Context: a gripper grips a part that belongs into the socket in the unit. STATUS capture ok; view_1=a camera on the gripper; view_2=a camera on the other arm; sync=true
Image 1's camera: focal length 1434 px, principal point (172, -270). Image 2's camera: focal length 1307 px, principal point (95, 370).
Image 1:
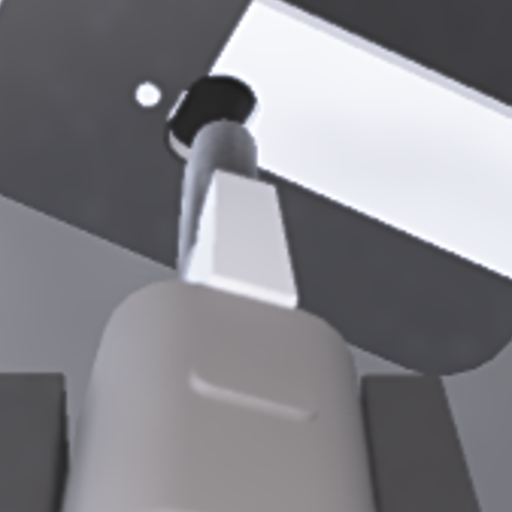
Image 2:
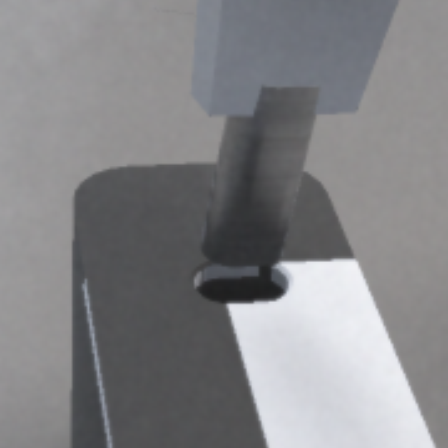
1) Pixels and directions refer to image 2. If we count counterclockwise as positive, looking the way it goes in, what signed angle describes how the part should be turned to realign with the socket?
-12°
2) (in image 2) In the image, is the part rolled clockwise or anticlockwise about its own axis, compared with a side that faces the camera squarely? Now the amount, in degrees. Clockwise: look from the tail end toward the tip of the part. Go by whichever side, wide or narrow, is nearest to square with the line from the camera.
Anticlockwise, 30 deg
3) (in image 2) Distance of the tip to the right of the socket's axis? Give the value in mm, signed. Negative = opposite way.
-0.5
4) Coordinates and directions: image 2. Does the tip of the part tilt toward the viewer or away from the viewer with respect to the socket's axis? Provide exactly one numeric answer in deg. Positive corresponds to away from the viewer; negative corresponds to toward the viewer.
-7
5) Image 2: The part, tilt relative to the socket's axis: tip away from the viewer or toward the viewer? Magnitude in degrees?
Toward, 7 deg
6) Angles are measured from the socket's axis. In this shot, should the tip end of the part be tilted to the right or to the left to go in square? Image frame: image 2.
It should be tilted to the right.
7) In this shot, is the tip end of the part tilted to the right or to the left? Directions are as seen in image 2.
It's tilted to the left.
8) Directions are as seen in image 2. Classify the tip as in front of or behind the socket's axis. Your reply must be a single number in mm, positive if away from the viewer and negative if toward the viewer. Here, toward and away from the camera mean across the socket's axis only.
-1.3
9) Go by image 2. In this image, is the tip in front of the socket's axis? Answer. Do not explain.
Yes
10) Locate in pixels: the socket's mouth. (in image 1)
(213, 122)
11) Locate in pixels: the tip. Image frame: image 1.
(220, 163)
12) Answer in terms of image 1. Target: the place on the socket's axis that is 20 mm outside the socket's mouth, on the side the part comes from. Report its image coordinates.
(215, 270)
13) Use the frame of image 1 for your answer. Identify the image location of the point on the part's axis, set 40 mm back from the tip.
(213, 472)
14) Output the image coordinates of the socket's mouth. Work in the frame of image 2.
(242, 280)
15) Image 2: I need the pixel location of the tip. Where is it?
(240, 252)
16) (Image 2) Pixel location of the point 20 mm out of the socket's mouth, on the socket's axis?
(261, 113)
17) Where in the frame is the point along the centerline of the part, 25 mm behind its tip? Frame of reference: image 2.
(293, 18)
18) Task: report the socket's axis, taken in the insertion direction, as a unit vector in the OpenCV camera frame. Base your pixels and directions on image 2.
[-0.02, 0.75, 0.66]
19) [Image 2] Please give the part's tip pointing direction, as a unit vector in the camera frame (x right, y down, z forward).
[-0.13, 0.81, 0.58]
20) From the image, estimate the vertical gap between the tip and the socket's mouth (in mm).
4.5 mm
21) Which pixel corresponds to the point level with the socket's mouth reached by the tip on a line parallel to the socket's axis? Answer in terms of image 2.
(236, 286)
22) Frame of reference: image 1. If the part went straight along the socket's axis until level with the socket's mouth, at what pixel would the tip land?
(219, 133)
